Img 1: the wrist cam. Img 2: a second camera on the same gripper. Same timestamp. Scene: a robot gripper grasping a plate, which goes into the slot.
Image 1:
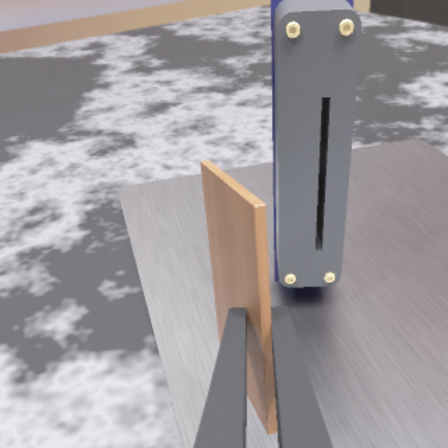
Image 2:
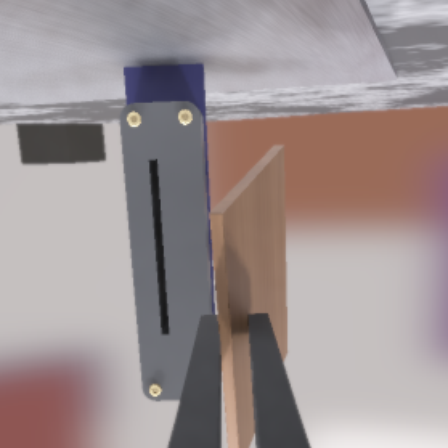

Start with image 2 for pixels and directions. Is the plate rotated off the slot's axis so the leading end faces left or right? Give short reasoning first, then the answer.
Leading end at (281, 257)
50 mm back along its center line: (238, 334)
If it were straight, that would be at (298, 294)
The difference has a component of 58.3 px left
At about 4.18 px/mm, that's 58.3 / 4.18 = 13.9 mm
Its rear end leans asin(13.9 / 50) = 16° that way, so its leading end points right
So: Right

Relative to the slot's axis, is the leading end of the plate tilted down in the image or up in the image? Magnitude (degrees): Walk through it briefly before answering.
Leading end at (281, 257)
50 mm back along its center line: (238, 334)
If it were straight, that would be at (298, 294)
The difference has a component of 43.0 px down in the image
At about 4.03 px/mm, that's 43.0 / 4.03 = 10.7 mm
Its rear end leans asin(10.7 / 50) = 12° that way, so its leading end points up in the image
So: Up, 12 degrees

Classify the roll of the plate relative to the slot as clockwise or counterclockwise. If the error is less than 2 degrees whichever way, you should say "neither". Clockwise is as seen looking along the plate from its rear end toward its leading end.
neither

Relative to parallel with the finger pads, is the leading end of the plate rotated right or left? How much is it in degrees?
Right, 17 degrees

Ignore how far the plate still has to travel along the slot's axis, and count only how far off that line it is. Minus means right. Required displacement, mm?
43.3 mm

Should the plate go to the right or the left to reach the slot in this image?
The left

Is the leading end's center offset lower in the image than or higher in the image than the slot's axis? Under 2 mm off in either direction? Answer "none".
Higher

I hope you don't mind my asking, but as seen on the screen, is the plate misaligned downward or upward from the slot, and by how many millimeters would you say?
Upward, 6.3 mm
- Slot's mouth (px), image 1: (322, 181)
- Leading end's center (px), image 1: (214, 257)
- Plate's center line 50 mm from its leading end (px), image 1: (255, 316)
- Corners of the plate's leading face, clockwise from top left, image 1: (200, 161), (208, 160), (226, 339), (218, 341)
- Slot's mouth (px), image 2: (159, 250)
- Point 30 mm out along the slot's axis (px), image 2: (150, 265)
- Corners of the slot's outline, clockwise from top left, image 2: (148, 159), (157, 159), (169, 334), (161, 334)
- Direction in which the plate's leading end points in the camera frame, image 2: [0.29, -0.48, 0.83]
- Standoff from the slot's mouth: 49.2 mm
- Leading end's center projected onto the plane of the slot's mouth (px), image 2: (271, 234)
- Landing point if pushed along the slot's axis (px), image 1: (219, 195)
